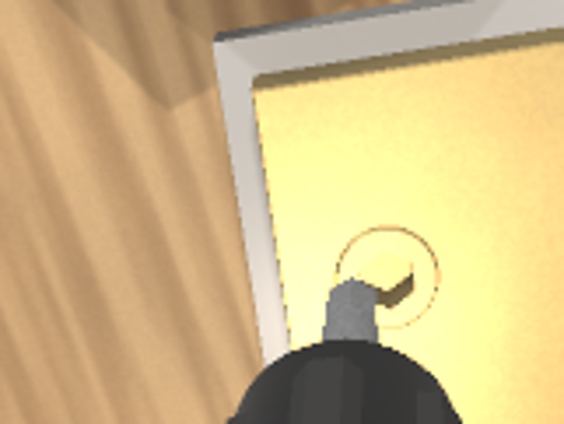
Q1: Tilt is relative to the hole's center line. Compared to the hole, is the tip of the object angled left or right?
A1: Right.
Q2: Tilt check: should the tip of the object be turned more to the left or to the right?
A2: left
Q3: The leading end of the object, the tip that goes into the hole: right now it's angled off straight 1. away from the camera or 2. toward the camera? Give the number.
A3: 2
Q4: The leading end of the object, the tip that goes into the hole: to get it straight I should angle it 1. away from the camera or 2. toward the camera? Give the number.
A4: 1
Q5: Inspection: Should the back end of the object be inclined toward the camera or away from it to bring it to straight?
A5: The back end should be inclined 5° toward the camera.
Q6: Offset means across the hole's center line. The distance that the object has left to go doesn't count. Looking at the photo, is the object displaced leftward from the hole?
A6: Yes
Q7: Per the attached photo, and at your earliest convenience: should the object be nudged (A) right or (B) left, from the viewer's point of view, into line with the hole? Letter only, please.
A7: A
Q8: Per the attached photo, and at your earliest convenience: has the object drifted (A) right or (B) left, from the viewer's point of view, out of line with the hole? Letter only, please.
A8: B
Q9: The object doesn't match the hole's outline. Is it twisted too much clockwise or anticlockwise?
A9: clockwise
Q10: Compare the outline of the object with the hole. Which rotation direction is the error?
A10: Clockwise
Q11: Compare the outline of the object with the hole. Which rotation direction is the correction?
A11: Counterclockwise
